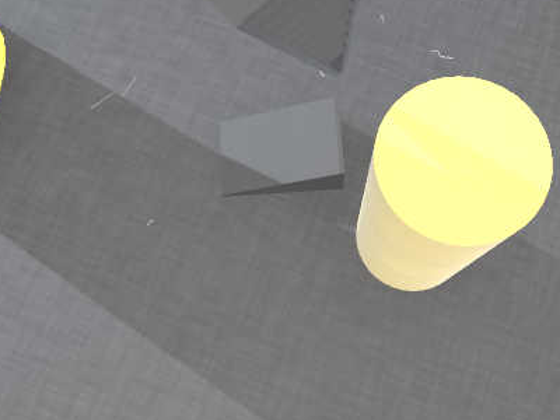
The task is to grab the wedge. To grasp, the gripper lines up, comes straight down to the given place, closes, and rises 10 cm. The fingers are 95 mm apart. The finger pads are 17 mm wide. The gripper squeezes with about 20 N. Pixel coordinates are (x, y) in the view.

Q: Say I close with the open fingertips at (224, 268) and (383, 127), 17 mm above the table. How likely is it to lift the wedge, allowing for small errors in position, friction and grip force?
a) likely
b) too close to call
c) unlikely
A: c
